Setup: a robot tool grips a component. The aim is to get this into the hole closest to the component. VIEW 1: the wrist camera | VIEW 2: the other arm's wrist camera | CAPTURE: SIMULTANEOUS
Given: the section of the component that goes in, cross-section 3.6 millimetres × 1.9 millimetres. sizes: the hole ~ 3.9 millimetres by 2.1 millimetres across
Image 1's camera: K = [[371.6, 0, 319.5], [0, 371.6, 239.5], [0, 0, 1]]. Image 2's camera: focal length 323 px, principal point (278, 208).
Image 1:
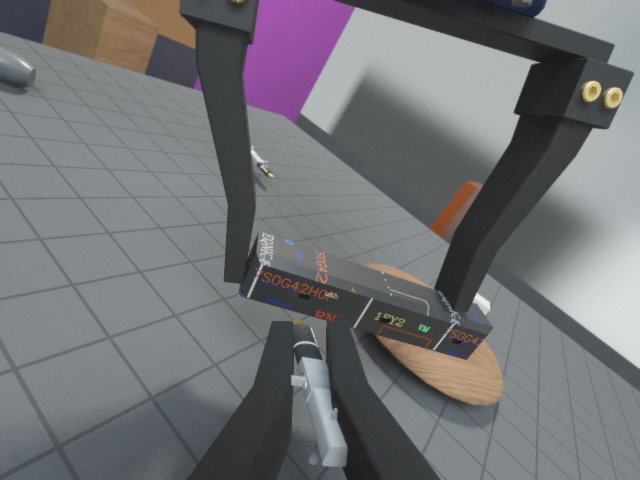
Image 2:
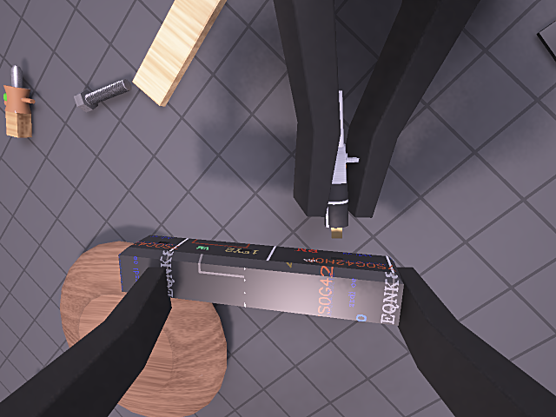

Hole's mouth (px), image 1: (303, 296)
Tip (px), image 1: (297, 321)
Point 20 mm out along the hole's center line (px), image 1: (307, 341)
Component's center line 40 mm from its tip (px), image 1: (330, 427)
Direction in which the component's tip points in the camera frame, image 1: [-0.23, -0.40, 0.88]
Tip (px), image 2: (337, 237)
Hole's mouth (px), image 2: (336, 258)
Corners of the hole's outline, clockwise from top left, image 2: (330, 256), (342, 257), (342, 260), (330, 259)
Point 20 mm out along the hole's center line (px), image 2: (341, 199)
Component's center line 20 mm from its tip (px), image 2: (334, 181)
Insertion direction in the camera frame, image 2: [-0.03, 0.97, 0.24]
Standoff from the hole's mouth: 5.3 mm
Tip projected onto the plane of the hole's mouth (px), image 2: (335, 251)
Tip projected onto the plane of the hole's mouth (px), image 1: (297, 310)

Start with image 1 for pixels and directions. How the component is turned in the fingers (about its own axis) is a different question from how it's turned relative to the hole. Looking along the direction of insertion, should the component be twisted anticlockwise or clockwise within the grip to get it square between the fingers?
anticlockwise

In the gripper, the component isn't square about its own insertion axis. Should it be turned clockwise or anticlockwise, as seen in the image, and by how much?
anticlockwise, 22°

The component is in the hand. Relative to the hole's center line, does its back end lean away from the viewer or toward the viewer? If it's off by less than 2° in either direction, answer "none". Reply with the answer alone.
Toward

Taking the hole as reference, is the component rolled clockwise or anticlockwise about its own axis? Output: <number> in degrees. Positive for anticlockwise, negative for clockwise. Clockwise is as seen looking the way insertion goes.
0

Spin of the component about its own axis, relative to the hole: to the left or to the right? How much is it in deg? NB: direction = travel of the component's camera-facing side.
0°

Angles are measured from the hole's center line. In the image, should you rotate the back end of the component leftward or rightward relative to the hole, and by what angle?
Leftward, 9°

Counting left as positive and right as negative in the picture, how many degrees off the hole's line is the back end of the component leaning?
-9°

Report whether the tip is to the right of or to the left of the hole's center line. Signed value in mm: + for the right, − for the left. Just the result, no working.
-2.4

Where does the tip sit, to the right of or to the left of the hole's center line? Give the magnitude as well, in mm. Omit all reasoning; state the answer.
Left, 2.4 mm

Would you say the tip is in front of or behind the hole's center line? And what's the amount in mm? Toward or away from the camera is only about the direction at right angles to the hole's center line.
Behind, 5.8 mm
